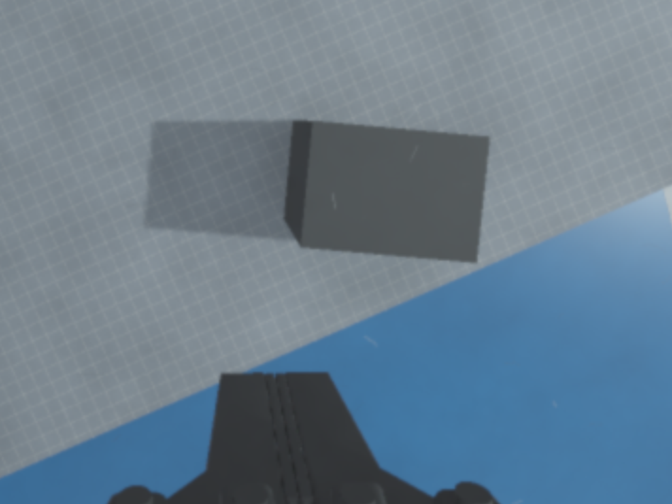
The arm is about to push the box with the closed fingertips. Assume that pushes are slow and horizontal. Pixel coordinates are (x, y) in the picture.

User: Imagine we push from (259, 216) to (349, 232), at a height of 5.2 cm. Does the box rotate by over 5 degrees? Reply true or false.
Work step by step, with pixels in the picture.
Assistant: In the picture, it goes mostly right.
The center of mass is at (373, 182). Projected to the push's height, it's at (382, 186).
The push's line passes below the center of mass.
Pushing right, below the center of mass, turns it counterclockwise.
Answer: true
